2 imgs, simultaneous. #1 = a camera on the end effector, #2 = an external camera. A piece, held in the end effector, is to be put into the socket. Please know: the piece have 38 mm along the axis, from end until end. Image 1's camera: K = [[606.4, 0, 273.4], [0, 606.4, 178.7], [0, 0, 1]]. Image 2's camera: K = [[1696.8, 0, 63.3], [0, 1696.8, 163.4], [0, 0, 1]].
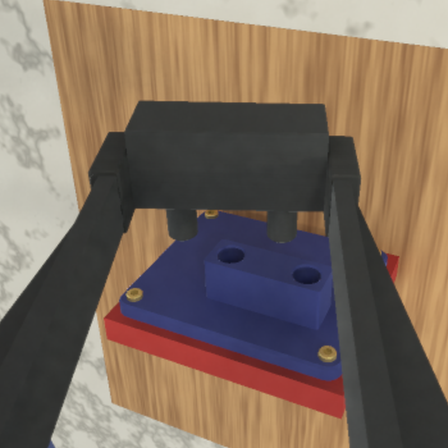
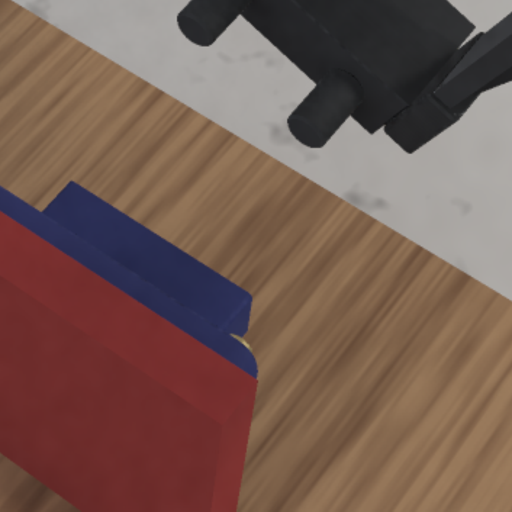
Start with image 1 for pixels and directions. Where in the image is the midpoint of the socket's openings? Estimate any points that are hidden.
(268, 263)

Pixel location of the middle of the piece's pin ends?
(232, 234)

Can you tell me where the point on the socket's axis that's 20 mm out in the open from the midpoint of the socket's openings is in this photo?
(268, 214)

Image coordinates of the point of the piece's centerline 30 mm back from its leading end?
(229, 142)

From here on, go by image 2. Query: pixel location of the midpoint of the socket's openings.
(158, 255)

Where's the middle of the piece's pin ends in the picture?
(248, 82)

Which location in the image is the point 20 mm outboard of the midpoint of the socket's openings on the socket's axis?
(218, 186)

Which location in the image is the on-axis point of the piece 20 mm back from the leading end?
(310, 14)

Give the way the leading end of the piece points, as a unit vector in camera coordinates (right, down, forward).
[-0.64, 0.67, -0.38]

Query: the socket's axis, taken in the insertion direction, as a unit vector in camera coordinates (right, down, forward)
[-0.61, 0.66, -0.44]

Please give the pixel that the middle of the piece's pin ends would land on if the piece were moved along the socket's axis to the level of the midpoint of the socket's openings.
(160, 180)

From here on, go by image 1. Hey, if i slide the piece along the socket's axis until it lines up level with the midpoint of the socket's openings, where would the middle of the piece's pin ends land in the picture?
(234, 309)

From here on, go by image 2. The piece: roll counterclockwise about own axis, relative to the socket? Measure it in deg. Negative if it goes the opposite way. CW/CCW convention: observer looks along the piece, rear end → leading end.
22

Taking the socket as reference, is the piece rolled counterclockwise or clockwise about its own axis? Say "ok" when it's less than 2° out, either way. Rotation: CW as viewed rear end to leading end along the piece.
Counterclockwise

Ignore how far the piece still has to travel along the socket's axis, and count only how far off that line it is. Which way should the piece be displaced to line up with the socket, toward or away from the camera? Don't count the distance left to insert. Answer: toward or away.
away

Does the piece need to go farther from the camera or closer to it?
Farther from the camera, by 23.7 mm.

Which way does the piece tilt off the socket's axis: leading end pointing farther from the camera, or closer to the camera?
Farther

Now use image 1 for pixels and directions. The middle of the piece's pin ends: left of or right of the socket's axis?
Left

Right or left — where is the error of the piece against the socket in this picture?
Left
